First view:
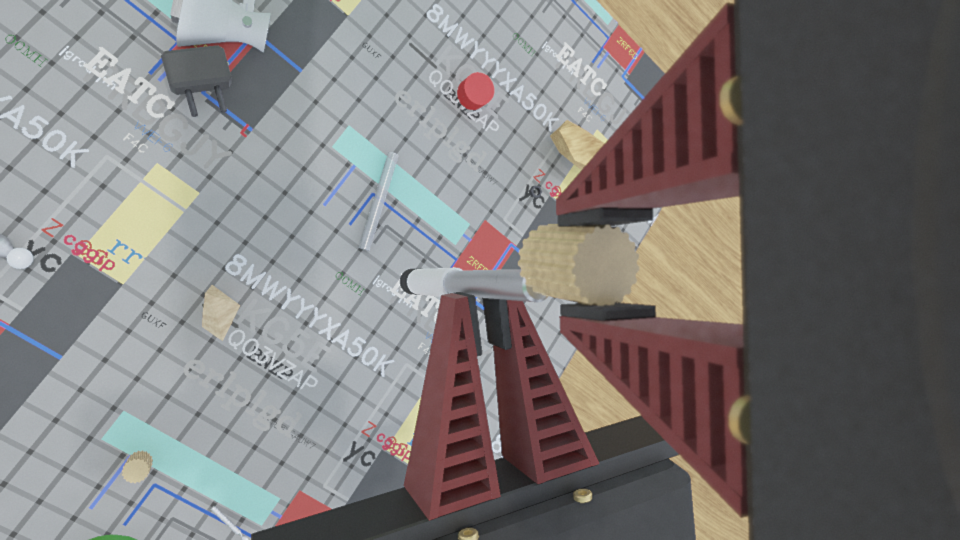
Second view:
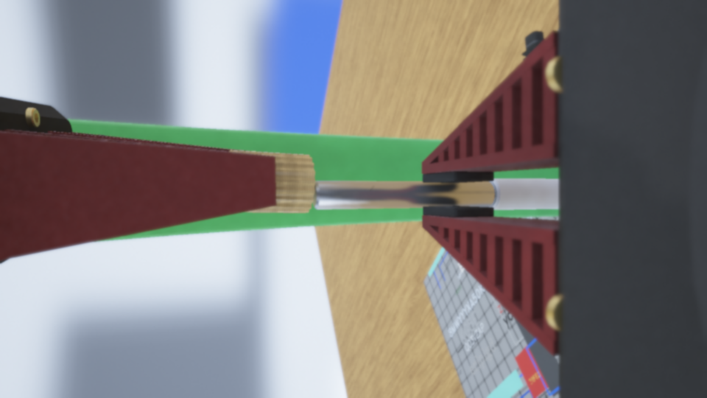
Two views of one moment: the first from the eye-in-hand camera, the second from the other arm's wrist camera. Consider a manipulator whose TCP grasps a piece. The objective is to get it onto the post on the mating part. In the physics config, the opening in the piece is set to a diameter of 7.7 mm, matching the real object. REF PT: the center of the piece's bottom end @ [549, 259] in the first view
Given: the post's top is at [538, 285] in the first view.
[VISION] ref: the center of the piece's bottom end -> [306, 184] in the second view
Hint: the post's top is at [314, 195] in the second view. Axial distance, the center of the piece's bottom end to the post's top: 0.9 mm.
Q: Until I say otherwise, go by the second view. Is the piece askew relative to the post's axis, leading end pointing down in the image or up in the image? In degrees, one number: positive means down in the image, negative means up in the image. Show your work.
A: Leading end at [306, 184]
10 mm back along its center line: [270, 182]
If it were straight, that would be at [269, 183]
The difference has a component of 1.2 px up in the image
At about 3.79 px/mm, that's 1.2 / 3.79 = 0.3 mm
Its rear end leans asin(0.3 / 10) = 2° that way, so its leading end points down in the image
=> +2
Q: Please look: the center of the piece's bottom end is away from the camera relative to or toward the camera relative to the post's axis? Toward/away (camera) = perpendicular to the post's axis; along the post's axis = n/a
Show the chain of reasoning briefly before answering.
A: The second view: leading end at [306, 184], post at [314, 195]
The first view: leading end at [549, 259], post at [538, 285]
Let g be the gap along the axis, d the offset away from the second view's camera, and s the offset downward in the second view
s ≈ -3.0 mm
In the second view it looks 2.0 mm out along the axis: 0.98 g + 0.2 d = 2.0
In the first view it looks -5.8 mm across the axis (down is positive): -0.98 d + 0.18 s = -5.8
Solving: g = 0.9 mm, d = 5.4 mm
=> Away
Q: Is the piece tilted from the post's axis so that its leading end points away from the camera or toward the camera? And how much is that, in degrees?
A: Away, 5 degrees
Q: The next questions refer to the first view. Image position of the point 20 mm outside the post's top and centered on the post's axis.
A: [589, 287]
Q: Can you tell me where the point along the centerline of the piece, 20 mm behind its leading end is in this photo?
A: [605, 266]
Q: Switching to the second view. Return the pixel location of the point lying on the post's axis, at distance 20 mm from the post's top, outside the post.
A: [234, 195]
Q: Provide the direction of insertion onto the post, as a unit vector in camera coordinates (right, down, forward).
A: [0.96, -0.01, 0.28]
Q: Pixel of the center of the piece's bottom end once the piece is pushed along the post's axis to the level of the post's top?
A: [310, 184]
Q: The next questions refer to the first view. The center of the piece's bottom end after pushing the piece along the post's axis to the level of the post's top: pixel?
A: [547, 259]
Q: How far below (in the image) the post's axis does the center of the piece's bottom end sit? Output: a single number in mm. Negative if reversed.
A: -5.7
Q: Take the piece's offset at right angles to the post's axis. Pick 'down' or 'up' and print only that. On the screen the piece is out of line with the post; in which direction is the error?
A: up
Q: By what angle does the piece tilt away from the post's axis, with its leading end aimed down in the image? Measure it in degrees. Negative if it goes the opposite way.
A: -5
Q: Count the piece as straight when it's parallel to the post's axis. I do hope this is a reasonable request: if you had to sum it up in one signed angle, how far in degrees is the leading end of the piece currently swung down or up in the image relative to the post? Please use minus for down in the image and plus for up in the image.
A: +5°
